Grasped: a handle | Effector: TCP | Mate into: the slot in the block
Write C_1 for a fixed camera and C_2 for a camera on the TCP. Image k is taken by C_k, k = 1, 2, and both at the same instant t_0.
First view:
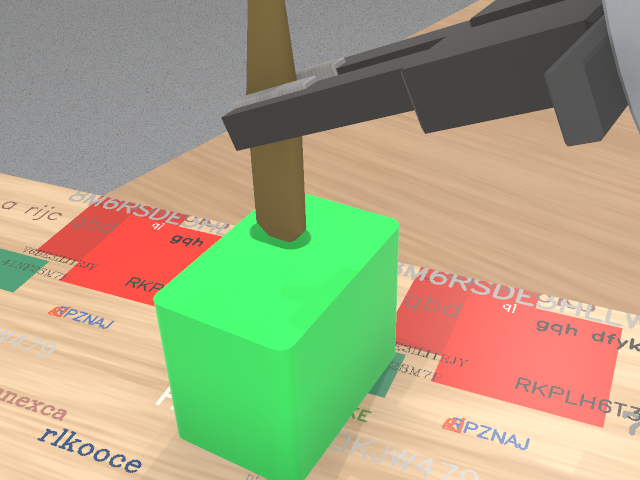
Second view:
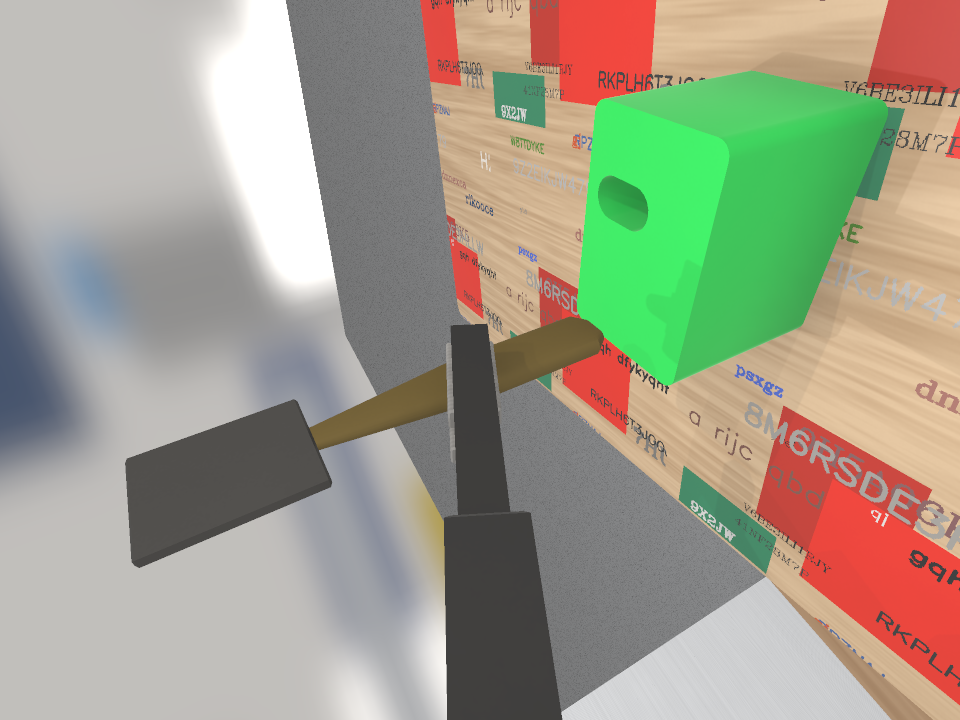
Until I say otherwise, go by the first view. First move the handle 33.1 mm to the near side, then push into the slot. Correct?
Not yet. That move goes the wrong way. Shift the handle 33.1 mm to the far side. Then slide it straight in.
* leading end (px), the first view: (281, 235)
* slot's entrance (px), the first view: (280, 234)
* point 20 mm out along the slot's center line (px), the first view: (276, 183)
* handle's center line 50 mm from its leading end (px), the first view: (271, 75)
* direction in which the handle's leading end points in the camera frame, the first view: [0.03, 0.82, 0.58]
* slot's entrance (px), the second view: (621, 203)
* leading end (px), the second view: (593, 330)
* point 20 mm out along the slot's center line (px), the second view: (566, 218)
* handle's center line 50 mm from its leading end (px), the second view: (439, 390)
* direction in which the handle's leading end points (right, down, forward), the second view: [0.87, -0.33, 0.36]
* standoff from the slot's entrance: 22.0 mm
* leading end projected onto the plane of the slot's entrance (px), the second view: (651, 309)
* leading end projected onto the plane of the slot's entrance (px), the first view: (285, 294)
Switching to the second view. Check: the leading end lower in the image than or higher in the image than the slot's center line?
lower
